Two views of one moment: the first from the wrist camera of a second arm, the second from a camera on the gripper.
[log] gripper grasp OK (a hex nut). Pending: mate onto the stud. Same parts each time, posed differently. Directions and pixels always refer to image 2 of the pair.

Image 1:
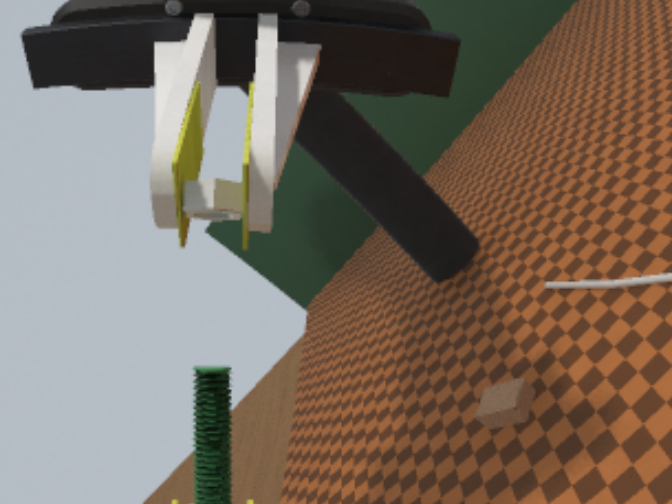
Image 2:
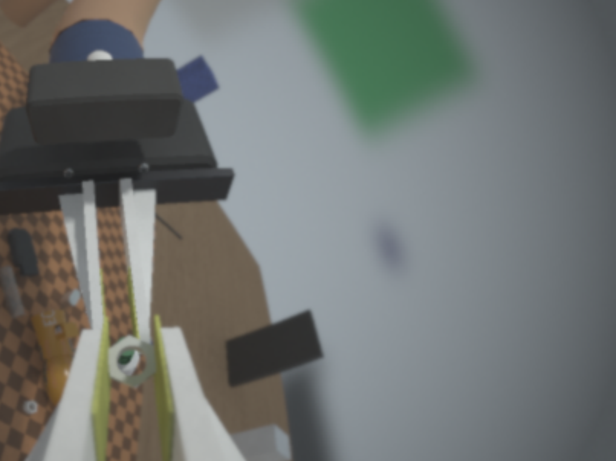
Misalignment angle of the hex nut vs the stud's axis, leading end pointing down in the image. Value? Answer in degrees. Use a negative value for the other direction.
2

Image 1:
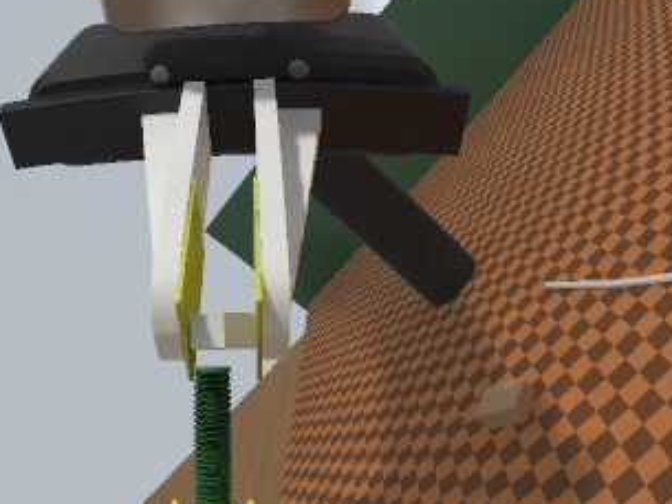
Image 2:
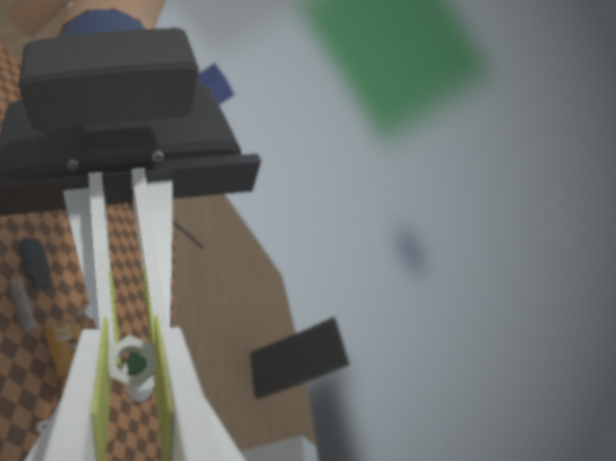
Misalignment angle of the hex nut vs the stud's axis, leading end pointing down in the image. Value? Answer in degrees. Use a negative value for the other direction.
0

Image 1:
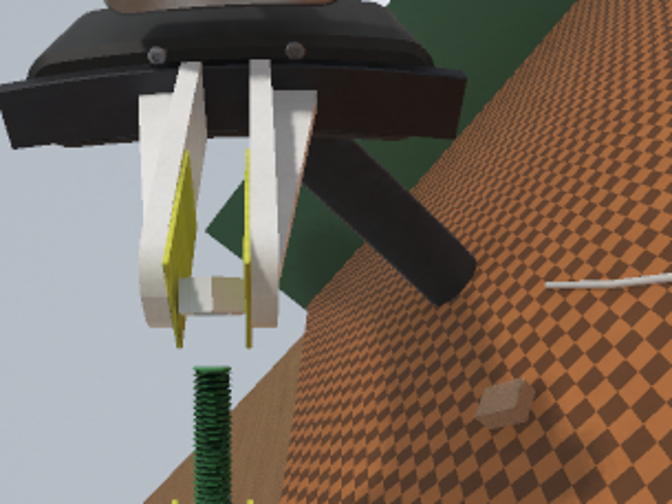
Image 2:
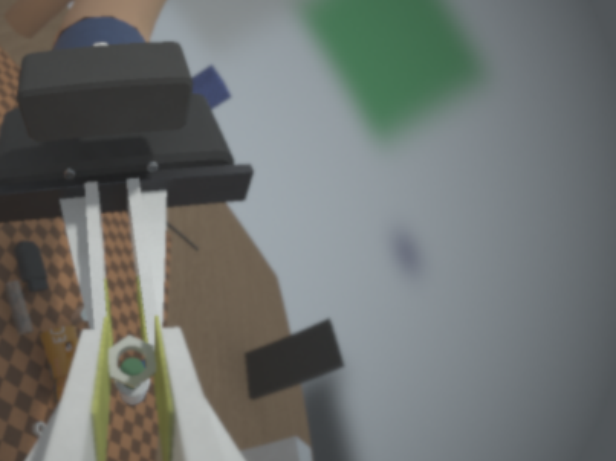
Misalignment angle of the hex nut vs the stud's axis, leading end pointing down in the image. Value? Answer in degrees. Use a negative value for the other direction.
0

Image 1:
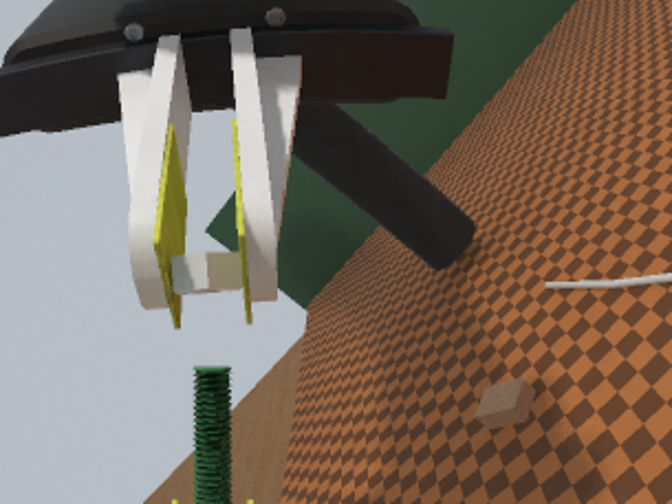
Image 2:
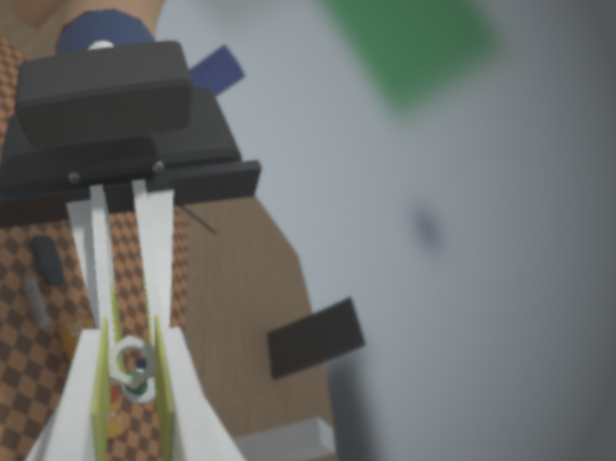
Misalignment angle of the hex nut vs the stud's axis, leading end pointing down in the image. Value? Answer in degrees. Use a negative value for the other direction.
3

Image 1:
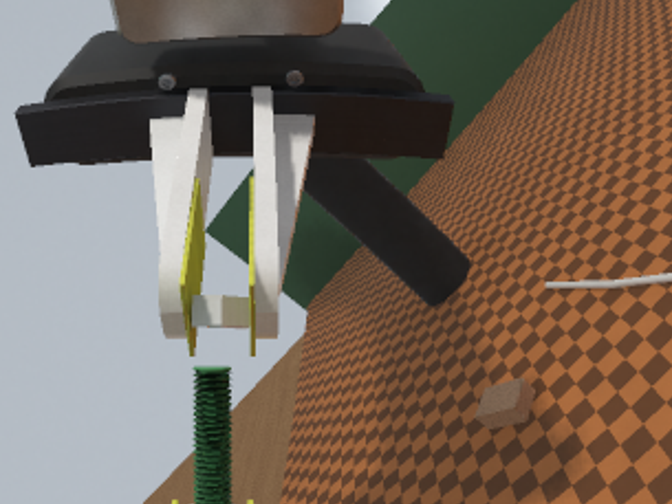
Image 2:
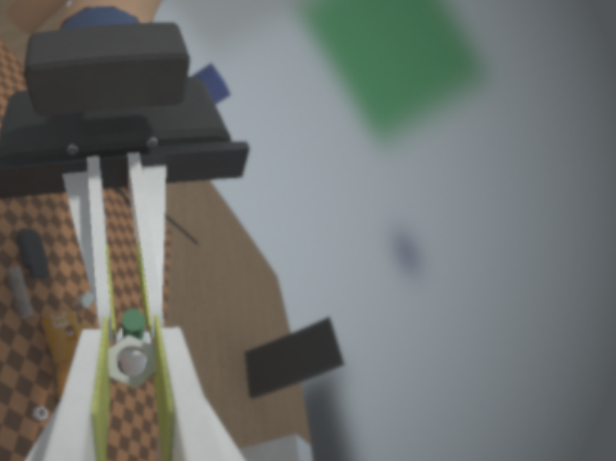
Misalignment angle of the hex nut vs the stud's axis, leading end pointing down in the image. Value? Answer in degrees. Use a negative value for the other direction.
0
